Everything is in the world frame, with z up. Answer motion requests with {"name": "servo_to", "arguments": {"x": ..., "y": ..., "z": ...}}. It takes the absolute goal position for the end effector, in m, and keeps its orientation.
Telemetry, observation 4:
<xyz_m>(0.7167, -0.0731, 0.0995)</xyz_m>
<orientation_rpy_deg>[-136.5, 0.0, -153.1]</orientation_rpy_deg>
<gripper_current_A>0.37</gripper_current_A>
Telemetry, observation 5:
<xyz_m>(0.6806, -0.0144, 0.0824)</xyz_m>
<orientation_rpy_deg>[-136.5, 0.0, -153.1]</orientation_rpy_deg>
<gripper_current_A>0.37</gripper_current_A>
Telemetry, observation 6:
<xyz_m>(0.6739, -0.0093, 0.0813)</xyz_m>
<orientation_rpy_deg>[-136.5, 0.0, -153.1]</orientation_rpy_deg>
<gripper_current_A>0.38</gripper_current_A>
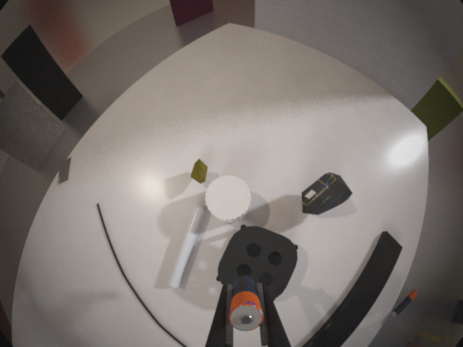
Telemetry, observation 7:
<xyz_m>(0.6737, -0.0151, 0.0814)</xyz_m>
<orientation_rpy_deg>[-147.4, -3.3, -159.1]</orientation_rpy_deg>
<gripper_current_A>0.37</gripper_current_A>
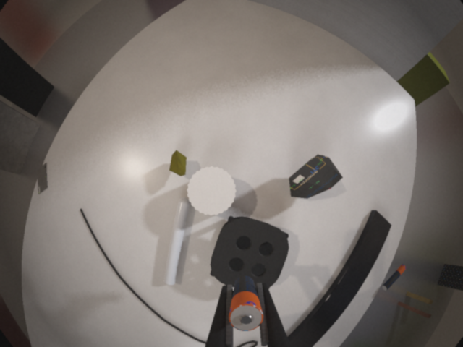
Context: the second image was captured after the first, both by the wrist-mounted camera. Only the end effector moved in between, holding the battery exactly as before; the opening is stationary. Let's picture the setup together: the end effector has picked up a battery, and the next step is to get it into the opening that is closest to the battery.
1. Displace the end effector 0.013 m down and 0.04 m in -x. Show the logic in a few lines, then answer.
Now at (0.6737, -0.0151, 0.0814)
Move by (-0.0400, 0.0000, -0.0130)
x: 0.6737 - 0.0400 = 0.6337
y: -0.0151 + 0.0000 = -0.0151
z: 0.0814 - 0.0130 = 0.0684
=> {"name": "servo_to", "arguments": {"x": 0.6337, "y": -0.0151, "z": 0.0684}}
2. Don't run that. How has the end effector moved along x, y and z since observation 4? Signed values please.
(-0.0430, 0.0580, -0.0181)
